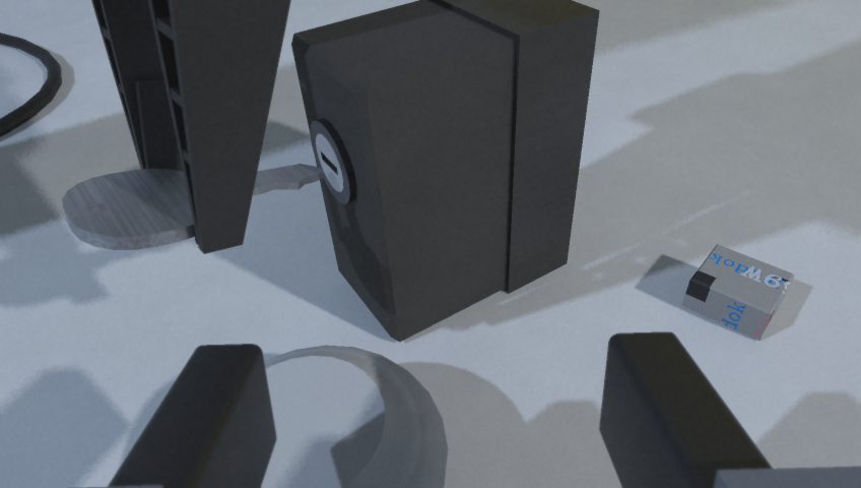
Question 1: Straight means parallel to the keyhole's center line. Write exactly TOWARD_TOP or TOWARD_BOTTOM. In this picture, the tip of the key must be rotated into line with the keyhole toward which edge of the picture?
TOWARD_TOP
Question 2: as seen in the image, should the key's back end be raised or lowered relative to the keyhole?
it should be lowered.
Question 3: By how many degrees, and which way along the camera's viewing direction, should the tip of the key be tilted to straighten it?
13.1° toward the camera
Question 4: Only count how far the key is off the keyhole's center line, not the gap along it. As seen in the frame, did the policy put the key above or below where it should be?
Below
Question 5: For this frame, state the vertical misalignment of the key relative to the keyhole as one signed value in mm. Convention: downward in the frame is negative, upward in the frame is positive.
-1.3 mm
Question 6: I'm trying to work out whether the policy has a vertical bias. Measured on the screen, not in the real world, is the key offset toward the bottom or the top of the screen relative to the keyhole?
Bottom
